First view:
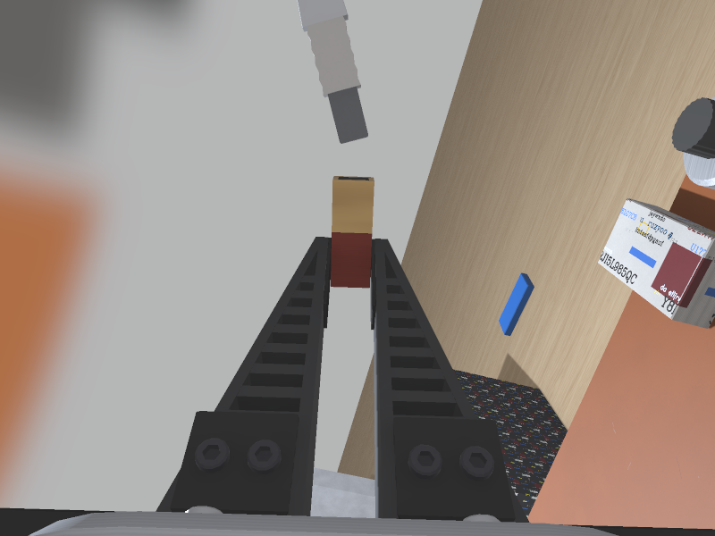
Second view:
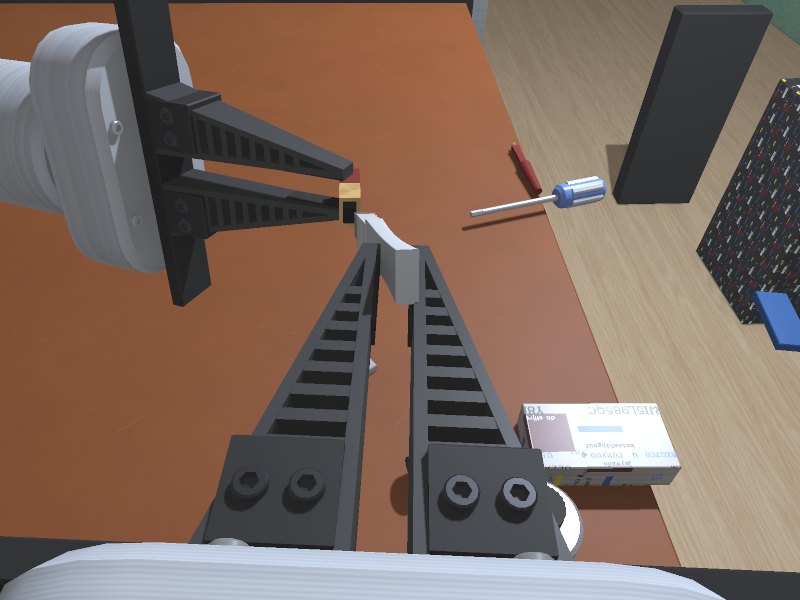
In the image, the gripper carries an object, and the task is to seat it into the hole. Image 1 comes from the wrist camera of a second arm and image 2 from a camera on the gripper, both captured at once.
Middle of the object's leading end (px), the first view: (354, 140)
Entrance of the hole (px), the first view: (353, 178)
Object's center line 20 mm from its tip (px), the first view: (333, 56)
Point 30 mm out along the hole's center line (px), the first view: (357, 46)
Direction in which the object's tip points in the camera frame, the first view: [0.25, 0.95, 0.19]
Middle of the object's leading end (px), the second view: (360, 224)
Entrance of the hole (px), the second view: (349, 212)
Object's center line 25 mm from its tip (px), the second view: (372, 237)
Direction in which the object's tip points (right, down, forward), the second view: [-0.18, -0.27, 0.94]
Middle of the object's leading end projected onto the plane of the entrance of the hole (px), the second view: (360, 212)
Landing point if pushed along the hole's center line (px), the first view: (353, 176)

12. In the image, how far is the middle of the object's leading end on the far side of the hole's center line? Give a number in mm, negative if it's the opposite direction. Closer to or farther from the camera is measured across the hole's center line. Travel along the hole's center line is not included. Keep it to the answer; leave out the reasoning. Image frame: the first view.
3

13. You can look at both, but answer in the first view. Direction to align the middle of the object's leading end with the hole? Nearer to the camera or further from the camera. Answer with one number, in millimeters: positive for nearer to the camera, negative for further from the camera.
3

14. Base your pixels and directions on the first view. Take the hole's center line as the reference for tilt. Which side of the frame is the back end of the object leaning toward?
Left

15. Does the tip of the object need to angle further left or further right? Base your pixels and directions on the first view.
Further left

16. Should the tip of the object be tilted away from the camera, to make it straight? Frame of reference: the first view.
Yes

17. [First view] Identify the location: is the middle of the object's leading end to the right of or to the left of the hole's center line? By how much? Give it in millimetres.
0 mm

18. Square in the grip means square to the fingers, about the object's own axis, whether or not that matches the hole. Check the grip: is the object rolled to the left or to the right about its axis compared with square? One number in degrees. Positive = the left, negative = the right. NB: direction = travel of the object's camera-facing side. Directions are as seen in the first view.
-3
